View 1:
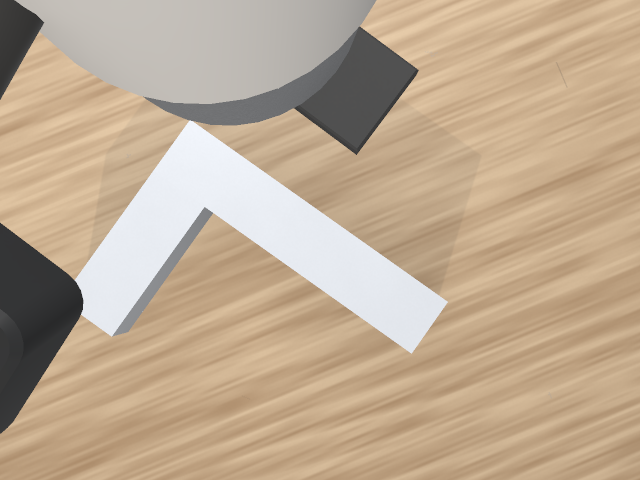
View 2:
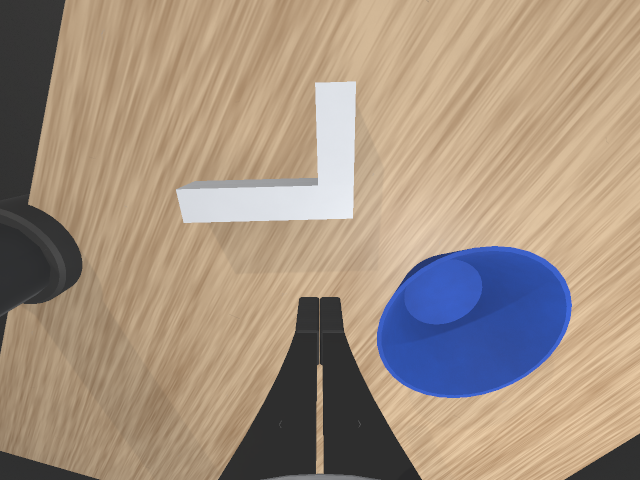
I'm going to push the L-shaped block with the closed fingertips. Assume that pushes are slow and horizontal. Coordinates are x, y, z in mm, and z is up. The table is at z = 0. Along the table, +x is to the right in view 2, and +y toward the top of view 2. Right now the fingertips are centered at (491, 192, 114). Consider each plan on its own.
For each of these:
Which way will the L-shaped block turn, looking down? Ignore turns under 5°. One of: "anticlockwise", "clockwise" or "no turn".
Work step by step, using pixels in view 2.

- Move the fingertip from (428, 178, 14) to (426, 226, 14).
Center of mass: (290, 179)
Path: (243, 249) to (234, 192)
Looking along the push, its line passes 43 mm left of the center of mass.
Pushing on the left turns it clockwise.
Answer: clockwise

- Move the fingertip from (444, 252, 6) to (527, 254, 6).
Center of mass: (290, 179)
Path: (257, 155) to (367, 152)
Looking along the push, its line passes 16 mm left of the center of mass.
Pushing on the left turns it clockwise.
Answer: clockwise
